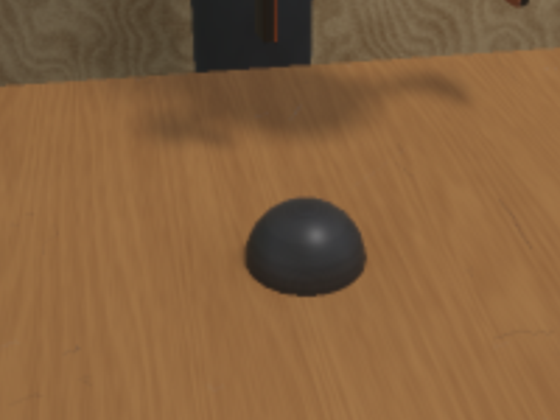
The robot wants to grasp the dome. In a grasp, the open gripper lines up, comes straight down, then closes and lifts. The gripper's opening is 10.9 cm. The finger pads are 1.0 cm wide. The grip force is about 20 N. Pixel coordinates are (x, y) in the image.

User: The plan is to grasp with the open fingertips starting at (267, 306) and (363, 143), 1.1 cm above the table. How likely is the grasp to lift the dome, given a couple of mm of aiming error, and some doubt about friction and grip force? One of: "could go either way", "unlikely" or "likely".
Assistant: could go either way
